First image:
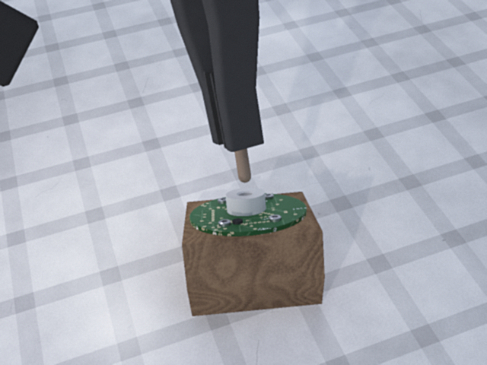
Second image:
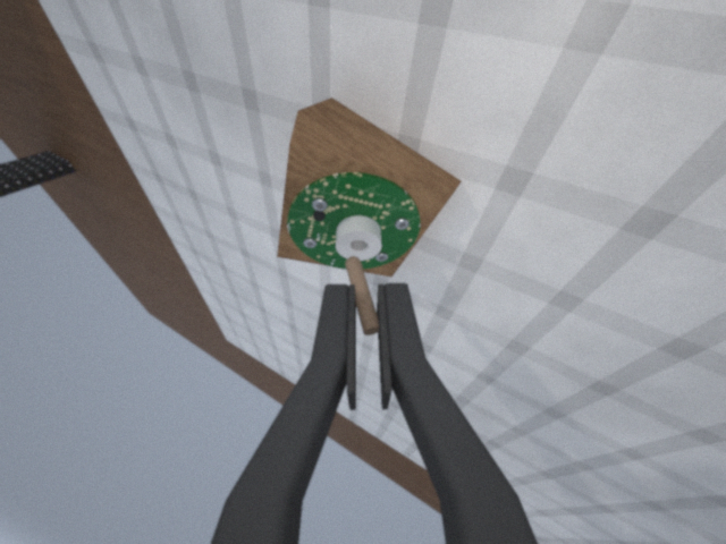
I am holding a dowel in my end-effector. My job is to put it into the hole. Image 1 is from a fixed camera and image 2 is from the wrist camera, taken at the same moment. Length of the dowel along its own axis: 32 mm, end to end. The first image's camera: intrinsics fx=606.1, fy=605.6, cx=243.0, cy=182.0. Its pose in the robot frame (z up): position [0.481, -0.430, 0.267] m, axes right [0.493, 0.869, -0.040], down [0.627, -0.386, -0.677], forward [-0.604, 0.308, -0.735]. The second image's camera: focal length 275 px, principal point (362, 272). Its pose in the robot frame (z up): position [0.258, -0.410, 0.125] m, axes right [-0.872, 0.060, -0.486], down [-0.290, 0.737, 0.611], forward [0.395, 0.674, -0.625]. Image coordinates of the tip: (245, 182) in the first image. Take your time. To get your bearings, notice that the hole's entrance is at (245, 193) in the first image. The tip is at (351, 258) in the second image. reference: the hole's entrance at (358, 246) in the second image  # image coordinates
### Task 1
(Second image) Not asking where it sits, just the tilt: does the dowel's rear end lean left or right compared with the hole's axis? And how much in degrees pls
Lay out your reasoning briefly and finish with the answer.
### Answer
Tip at (351, 258)
30 mm back along its center line: (370, 325)
If it were straight, that would be at (350, 327)
The difference has a component of 20.2 px right
At about 2.93 px/mm, that's 20.2 / 2.93 = 6.9 mm
Its rear end leans asin(6.9 / 30) = 13° that way, so its tip points left
Answer: 13° right

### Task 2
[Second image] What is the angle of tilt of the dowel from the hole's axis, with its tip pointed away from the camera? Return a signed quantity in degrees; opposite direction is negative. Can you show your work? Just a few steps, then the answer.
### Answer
If it were straight, the dowel would be seen about 52° from end-on
It's seen about 53° from end-on
Its rear end leans 53 - 52 = 1° away from the camera, so its tip points toward the camera
Answer: -1
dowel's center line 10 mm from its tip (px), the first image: (242, 161)
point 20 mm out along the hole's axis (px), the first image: (241, 153)
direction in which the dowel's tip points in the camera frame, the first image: [0.15, 0.99, 0.05]
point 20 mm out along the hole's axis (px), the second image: (358, 287)
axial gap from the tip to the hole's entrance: 6.1 mm
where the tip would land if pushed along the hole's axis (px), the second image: (351, 246)
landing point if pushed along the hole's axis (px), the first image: (246, 194)
